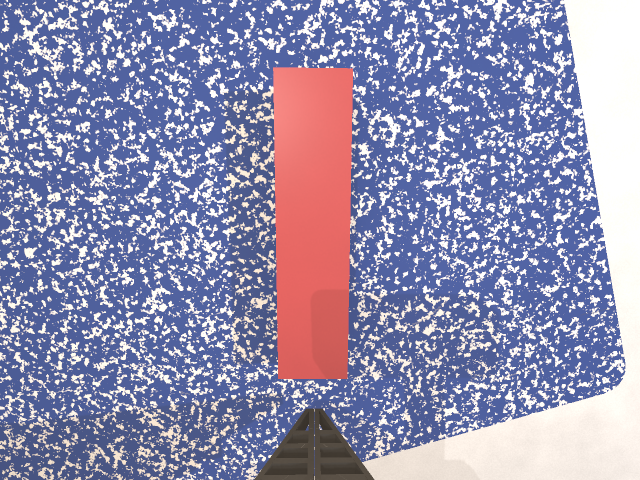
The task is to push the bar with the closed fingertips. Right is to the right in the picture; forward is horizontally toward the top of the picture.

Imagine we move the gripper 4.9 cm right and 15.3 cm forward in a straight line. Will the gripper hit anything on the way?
Yes
